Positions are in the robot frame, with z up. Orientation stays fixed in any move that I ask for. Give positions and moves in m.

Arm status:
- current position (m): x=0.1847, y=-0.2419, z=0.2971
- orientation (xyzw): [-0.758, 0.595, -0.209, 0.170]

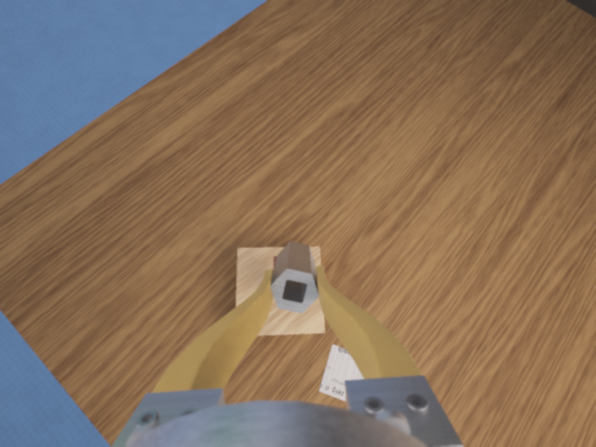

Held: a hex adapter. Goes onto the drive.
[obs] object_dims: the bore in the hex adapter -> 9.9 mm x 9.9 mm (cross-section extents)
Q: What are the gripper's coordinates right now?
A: x=0.1847, y=-0.2419, z=0.2971
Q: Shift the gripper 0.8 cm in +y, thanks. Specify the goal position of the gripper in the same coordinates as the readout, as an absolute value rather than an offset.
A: x=0.1847, y=-0.2339, z=0.2971
